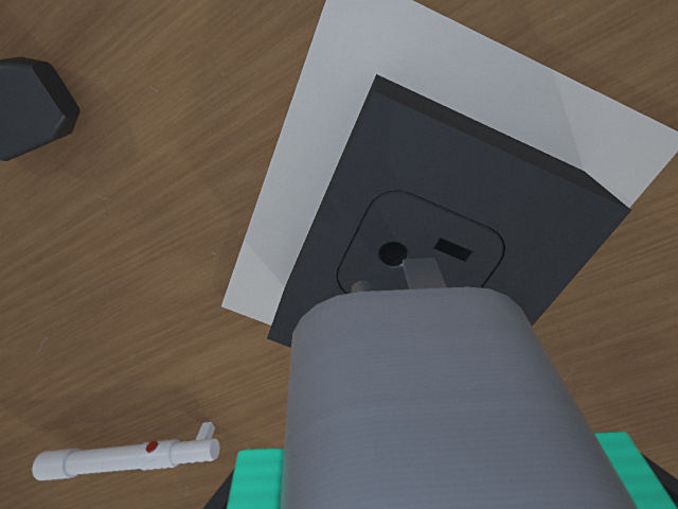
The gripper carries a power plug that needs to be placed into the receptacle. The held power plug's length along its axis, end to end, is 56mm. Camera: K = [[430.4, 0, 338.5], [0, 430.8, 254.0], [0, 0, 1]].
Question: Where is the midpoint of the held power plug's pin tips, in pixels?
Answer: (391, 286)
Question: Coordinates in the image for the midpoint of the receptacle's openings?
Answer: (417, 265)
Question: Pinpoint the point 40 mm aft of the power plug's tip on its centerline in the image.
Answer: (434, 480)
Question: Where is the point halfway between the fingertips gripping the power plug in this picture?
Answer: (429, 460)
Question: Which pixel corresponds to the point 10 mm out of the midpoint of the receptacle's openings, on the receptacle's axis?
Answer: (421, 291)
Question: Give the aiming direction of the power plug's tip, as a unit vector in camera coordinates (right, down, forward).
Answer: [-0.04, -0.56, 0.83]
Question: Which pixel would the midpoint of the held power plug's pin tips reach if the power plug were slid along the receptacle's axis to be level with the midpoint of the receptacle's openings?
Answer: (390, 267)
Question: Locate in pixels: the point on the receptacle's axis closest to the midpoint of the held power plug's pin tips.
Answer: (420, 284)
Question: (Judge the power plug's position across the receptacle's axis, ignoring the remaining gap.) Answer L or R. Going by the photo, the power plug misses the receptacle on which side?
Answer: L
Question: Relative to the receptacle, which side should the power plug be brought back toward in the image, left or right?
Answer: Right
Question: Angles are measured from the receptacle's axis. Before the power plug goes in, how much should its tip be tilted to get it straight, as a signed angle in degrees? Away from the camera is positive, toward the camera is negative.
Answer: +5°
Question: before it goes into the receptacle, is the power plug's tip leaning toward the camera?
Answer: yes
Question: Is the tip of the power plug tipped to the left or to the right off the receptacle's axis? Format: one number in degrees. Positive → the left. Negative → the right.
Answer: 7
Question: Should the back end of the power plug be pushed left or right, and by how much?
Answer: Left, 7°
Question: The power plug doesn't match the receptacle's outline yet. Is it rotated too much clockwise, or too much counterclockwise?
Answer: It's rotated too much counterclockwise.
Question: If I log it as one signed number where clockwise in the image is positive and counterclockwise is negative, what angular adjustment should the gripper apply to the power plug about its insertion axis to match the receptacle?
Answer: 24°
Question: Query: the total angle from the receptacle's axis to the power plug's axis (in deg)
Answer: 8 degrees
